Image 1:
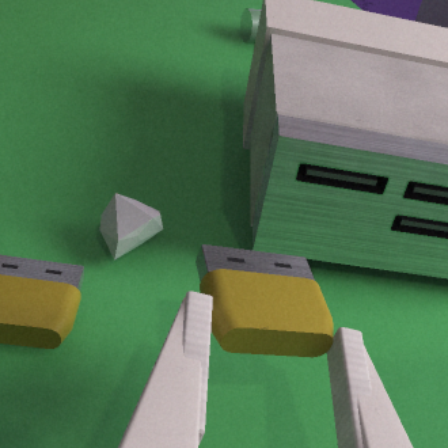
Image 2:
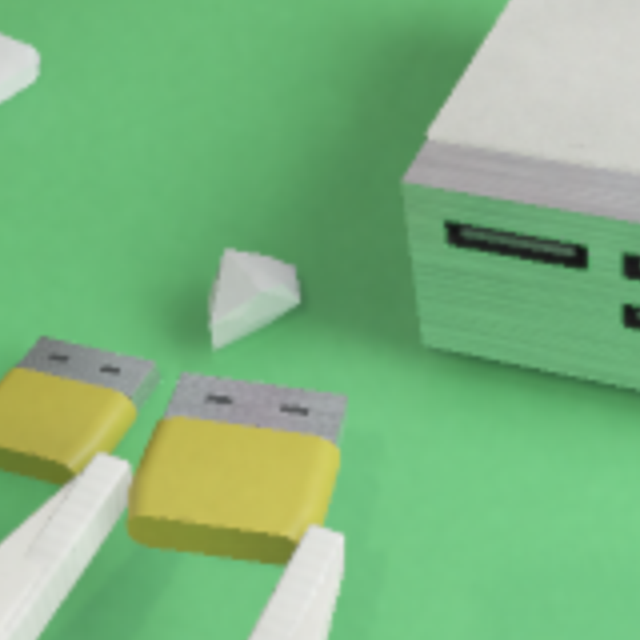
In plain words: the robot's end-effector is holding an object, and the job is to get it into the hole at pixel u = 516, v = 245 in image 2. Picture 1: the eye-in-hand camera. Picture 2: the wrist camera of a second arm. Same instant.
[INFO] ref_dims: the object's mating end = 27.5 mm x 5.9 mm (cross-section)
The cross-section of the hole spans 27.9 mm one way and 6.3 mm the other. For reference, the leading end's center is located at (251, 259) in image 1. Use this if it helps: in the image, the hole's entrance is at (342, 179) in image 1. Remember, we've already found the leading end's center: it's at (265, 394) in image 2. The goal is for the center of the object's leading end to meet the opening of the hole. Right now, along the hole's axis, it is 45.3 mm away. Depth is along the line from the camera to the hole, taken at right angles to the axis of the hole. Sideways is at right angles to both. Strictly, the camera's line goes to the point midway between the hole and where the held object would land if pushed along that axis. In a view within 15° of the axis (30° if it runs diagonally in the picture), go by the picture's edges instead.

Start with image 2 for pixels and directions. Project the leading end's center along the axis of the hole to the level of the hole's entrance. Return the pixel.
(375, 218)

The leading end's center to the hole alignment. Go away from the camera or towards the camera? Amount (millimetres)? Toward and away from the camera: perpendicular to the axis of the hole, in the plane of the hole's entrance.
Towards, 12.0 mm

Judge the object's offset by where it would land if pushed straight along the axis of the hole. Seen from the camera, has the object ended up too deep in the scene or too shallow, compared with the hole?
Too deep

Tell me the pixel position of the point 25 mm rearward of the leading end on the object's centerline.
(220, 523)

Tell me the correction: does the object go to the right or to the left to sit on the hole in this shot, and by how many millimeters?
To the right, 25.5 millimeters

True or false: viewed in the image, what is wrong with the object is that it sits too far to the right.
False

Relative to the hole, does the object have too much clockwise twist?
Yes.

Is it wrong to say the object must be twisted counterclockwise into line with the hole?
No

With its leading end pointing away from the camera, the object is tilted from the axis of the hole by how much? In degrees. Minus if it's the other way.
5

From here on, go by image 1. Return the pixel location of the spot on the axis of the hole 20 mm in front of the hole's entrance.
(349, 217)

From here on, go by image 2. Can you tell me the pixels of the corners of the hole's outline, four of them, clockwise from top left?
(444, 219), (588, 245), (588, 271), (447, 245)

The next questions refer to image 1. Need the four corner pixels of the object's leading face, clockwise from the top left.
(201, 243), (306, 256), (297, 274), (194, 262)

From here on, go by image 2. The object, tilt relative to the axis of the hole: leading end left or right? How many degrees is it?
Left, 11 degrees

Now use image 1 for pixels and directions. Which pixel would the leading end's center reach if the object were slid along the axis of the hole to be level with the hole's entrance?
(251, 163)

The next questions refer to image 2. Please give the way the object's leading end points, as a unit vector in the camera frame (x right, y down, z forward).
[0.09, -0.60, 0.80]

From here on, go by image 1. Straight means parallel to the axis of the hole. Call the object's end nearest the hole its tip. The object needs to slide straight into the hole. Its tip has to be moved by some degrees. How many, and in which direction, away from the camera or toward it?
4 degrees, away from the camera.

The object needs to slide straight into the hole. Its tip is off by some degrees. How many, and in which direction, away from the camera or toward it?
4 degrees, toward the camera.

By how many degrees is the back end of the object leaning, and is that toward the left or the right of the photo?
11°, toward the right.
